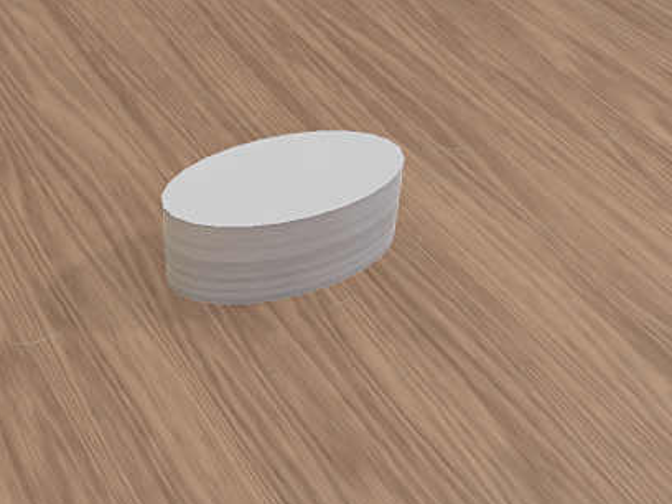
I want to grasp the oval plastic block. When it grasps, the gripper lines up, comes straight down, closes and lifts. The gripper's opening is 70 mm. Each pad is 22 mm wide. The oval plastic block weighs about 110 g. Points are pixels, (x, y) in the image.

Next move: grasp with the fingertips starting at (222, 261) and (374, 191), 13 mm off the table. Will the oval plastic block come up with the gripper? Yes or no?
No
